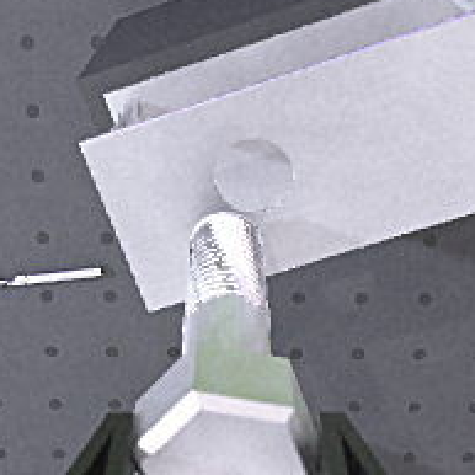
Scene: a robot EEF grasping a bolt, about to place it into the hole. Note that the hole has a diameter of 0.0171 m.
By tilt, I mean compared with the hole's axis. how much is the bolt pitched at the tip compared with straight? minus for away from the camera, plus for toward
+4°
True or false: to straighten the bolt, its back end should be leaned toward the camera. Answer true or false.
true
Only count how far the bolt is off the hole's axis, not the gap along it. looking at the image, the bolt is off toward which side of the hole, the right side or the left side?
the left side
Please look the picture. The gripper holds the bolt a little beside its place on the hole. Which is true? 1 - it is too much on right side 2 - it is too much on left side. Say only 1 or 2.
2
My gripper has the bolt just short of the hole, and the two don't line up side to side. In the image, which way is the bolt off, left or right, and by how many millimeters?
Left, 6.1 mm
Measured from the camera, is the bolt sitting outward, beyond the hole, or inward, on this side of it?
Outward
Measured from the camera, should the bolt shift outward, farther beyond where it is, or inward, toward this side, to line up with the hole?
Inward
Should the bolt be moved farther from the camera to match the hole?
No
